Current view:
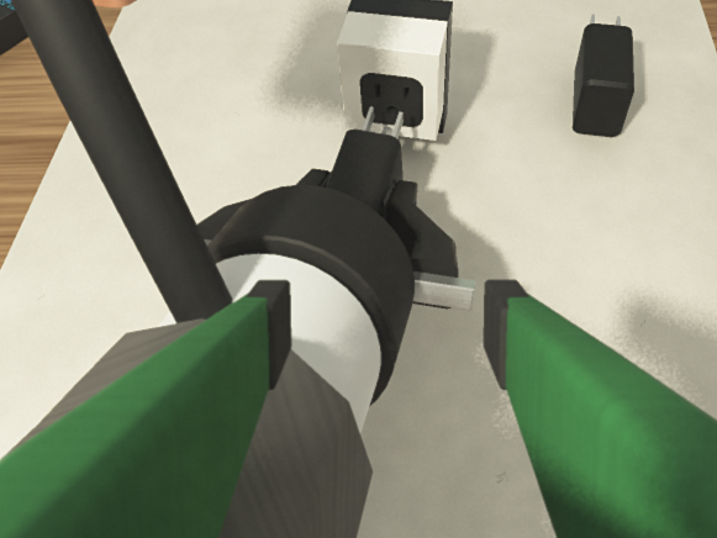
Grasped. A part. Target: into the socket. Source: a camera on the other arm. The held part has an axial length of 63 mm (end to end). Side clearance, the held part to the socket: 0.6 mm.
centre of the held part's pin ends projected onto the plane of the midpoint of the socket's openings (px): [392, 105]
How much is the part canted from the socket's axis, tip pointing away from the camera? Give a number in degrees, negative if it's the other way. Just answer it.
-8.2
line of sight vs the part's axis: 54.1°
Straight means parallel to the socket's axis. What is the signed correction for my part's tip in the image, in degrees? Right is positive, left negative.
-2.2°
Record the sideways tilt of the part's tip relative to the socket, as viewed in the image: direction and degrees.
Right, 2.2°
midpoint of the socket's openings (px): [391, 101]
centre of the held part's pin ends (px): [387, 121]
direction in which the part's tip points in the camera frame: [0.26, -0.83, 0.49]
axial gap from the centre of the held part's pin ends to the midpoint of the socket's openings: 10 mm
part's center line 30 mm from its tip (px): [368, 177]
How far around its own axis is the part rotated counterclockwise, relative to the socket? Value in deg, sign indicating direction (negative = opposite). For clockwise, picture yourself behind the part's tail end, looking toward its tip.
0.0
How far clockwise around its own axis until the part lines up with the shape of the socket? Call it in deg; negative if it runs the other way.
0.0
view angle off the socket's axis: 44.4°
